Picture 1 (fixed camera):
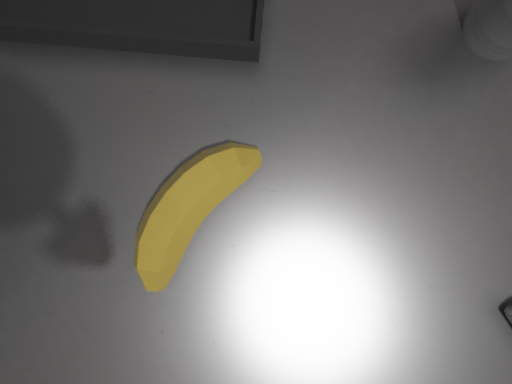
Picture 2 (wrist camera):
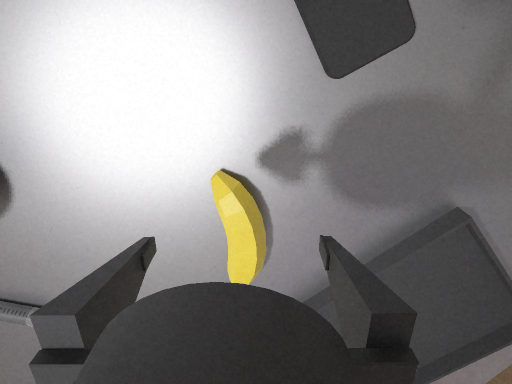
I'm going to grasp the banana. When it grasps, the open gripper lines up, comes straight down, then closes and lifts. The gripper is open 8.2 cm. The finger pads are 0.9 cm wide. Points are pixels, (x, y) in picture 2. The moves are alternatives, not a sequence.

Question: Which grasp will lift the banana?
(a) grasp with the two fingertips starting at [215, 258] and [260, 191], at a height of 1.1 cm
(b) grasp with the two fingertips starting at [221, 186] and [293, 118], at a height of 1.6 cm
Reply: (a)

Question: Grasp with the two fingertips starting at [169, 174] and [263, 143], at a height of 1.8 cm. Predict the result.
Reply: The fingers miss it, and close on air.

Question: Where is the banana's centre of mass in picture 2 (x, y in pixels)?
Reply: [241, 235]

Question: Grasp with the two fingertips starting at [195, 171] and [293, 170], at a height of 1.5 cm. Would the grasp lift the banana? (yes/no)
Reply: no

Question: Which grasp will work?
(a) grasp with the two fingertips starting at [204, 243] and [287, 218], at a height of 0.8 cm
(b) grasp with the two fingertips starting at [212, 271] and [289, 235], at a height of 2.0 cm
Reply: (a)
